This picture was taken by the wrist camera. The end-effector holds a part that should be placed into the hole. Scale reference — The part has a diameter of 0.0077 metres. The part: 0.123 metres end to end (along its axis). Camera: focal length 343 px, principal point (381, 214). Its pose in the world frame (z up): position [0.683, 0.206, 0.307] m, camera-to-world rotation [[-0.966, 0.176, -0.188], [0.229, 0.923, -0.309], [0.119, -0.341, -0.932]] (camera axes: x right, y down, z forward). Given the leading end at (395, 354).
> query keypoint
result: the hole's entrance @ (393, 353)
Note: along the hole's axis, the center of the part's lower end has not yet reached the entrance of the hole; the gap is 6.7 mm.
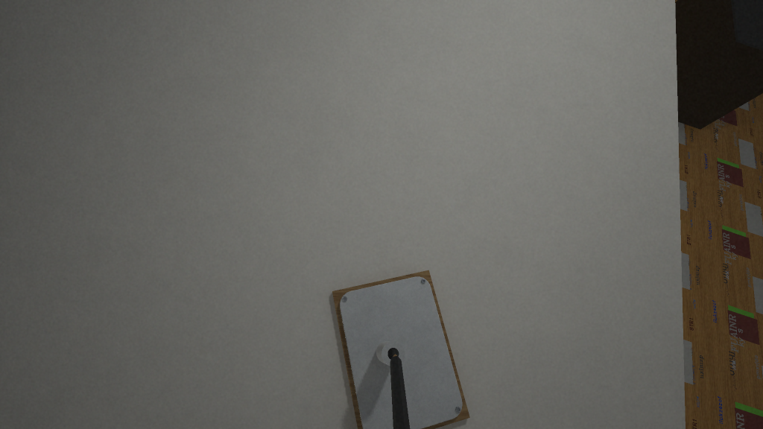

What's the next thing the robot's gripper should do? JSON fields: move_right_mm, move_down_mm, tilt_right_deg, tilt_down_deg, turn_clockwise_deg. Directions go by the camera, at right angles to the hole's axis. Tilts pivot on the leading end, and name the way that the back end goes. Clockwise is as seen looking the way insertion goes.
{"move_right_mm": -0.2, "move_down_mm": 0.0, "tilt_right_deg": 7, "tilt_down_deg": -21, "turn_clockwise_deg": 0}
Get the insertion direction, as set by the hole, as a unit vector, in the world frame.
[0.00, 0.00, -1.00]
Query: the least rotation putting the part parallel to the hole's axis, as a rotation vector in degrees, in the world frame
[18, -11, 0]
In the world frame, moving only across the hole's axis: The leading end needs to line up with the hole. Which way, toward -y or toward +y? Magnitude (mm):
0 mm
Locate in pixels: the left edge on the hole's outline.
(387, 353)
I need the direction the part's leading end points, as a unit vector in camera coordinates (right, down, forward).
[0.00, -0.01, 1.00]
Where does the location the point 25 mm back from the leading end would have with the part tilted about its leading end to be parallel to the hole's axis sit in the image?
(401, 355)
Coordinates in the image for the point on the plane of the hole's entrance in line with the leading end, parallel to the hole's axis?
(393, 353)
